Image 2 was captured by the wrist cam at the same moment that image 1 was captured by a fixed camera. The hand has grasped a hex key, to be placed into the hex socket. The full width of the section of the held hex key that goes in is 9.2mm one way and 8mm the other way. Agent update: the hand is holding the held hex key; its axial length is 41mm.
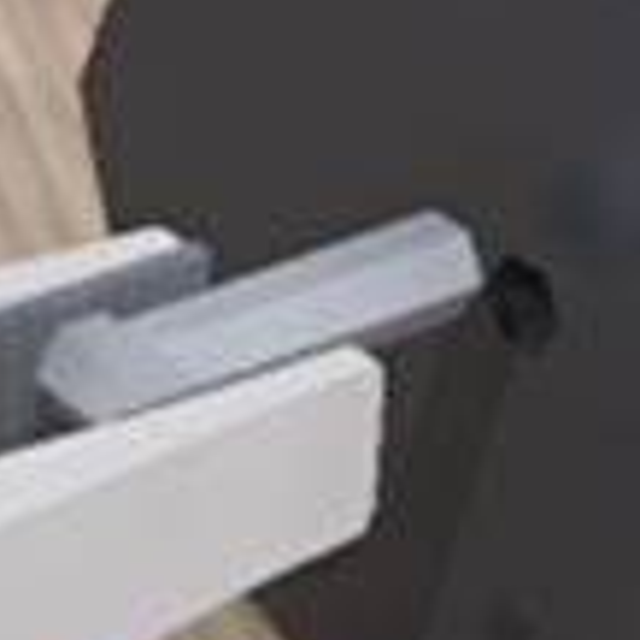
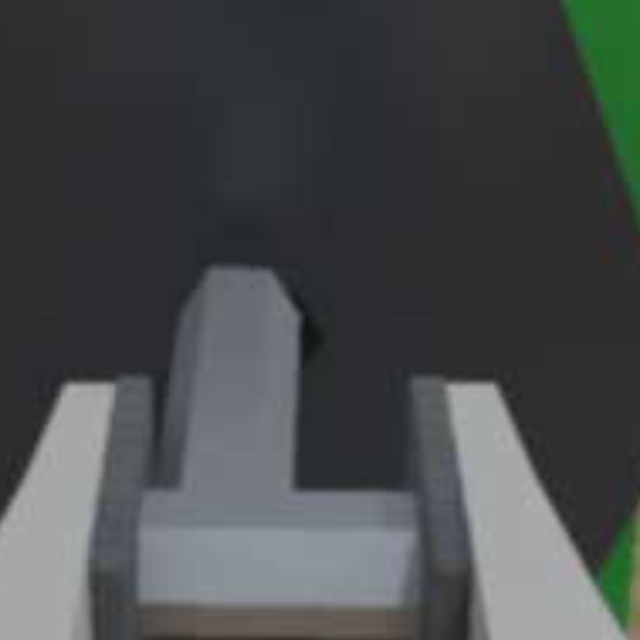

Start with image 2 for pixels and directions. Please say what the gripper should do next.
Move the hex key 2 mm right and 5 mm to the far side. Then push it straight in.
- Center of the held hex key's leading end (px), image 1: (451, 261)
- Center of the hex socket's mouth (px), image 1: (522, 304)
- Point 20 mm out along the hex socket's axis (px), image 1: (343, 371)
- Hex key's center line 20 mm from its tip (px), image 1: (266, 328)
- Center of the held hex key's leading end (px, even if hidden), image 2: (240, 311)
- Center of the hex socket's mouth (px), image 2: (265, 337)
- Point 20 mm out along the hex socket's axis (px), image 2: (261, 455)
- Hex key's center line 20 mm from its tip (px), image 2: (228, 437)
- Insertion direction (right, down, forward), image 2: [0.01, -0.47, 0.88]
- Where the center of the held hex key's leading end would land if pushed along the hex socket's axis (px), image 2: (242, 275)
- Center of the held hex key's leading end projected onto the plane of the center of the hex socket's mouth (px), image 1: (513, 238)
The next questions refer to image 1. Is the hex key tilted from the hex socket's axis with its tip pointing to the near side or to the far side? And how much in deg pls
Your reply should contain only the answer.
Near side, 1°
